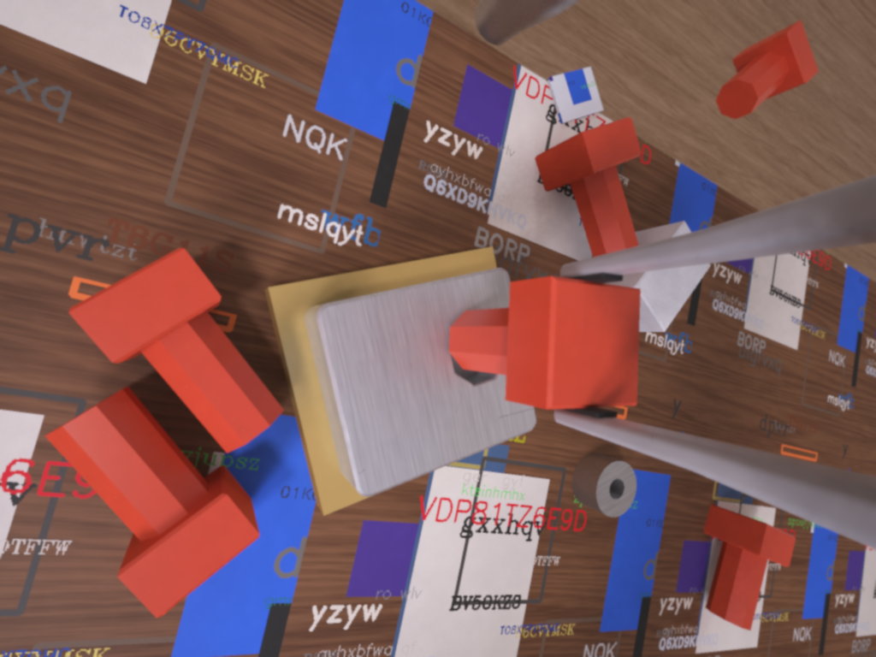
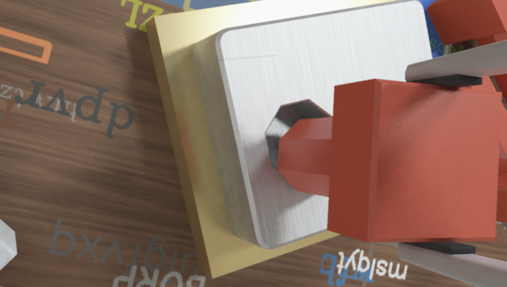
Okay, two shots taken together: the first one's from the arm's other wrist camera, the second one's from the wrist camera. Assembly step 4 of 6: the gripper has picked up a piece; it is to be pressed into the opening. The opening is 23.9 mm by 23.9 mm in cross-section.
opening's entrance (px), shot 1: (479, 352)
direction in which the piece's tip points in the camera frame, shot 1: [-0.48, 0.00, 0.88]

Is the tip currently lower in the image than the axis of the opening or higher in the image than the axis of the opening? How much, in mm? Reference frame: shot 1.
4.7 mm higher
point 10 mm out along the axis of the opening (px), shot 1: (493, 353)
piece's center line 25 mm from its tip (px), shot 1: (514, 341)
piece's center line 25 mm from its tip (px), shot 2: (351, 158)
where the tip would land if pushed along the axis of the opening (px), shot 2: (309, 155)
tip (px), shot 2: (310, 155)

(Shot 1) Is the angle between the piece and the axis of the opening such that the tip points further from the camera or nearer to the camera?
nearer

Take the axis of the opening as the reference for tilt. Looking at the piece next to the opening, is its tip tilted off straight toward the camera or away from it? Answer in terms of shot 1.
Its tip is tilted off toward the camera.
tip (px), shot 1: (474, 340)
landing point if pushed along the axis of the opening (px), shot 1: (473, 340)

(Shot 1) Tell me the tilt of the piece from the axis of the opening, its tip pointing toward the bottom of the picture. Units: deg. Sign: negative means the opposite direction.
0

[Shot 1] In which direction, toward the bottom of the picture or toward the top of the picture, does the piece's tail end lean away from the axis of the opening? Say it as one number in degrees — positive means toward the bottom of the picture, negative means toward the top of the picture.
0
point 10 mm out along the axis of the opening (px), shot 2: (318, 140)
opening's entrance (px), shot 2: (302, 140)

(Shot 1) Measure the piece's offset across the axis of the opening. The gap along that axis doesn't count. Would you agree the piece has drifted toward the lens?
Yes

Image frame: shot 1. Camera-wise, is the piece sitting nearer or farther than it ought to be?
nearer
